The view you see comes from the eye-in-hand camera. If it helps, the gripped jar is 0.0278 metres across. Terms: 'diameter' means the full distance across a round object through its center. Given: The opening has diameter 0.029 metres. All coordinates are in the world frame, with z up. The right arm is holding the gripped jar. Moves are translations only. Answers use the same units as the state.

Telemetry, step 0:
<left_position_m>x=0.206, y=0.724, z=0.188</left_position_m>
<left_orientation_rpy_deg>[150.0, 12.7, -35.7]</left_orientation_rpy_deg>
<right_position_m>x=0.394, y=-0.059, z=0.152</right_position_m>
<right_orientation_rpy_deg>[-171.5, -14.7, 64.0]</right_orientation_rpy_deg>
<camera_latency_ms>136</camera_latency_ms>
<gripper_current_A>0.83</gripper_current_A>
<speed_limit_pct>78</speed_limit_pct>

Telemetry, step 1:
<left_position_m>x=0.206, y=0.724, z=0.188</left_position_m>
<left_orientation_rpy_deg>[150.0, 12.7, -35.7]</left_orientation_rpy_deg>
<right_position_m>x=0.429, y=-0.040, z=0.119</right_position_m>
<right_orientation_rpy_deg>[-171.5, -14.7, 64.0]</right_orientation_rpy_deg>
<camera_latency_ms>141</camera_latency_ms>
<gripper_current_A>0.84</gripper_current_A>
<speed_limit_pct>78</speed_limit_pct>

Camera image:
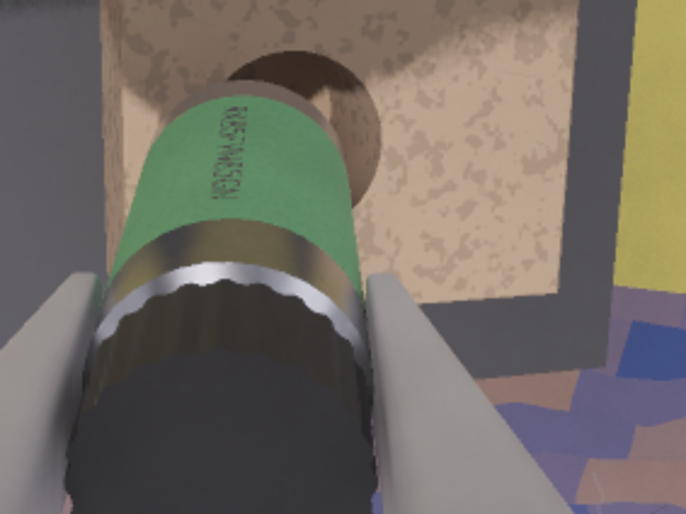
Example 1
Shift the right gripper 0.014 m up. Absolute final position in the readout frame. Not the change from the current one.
x=0.429, y=-0.040, z=0.133
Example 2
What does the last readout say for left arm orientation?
[150.0, 12.7, -35.7]
